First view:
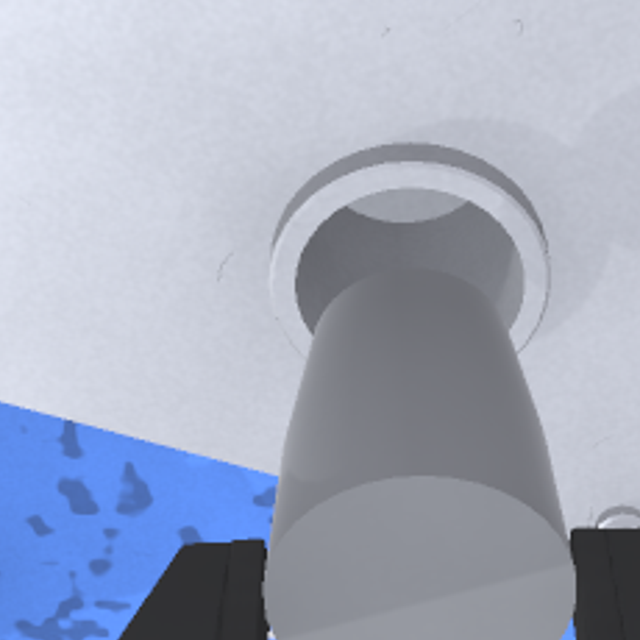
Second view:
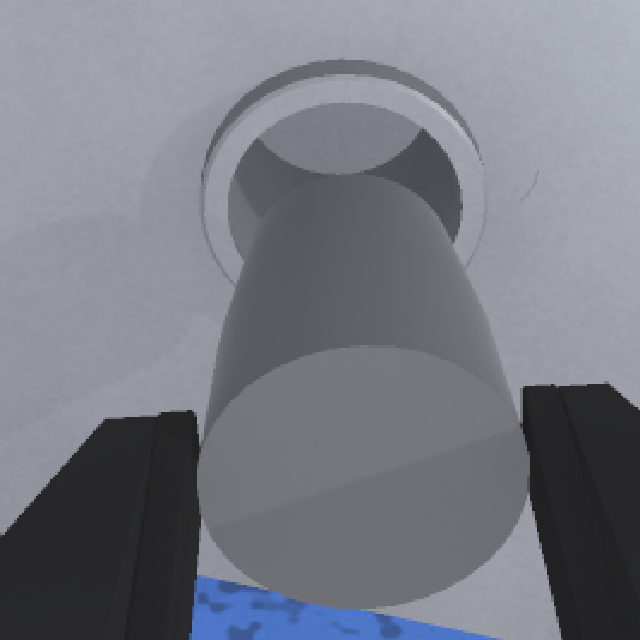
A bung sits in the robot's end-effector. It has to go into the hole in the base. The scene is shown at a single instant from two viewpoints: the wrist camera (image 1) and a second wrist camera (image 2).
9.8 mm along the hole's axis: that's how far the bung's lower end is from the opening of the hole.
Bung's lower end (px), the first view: (411, 351)
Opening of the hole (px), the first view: (410, 287)
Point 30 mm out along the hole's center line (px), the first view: (418, 513)
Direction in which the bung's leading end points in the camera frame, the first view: [-0.01, -0.51, 0.86]
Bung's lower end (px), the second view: (350, 265)
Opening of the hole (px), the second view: (345, 211)
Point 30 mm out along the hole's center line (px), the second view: (358, 409)
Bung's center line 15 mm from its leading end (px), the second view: (357, 367)
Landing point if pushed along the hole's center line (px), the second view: (346, 210)
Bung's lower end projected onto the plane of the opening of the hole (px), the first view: (408, 287)

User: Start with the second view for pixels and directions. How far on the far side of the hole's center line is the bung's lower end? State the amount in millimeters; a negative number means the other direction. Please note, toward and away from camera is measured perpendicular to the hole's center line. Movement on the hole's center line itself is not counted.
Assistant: 0.0

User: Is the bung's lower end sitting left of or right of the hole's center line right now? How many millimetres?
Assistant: 0.1 mm right

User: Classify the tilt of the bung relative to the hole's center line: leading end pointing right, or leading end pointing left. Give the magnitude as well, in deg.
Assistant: 0.0°
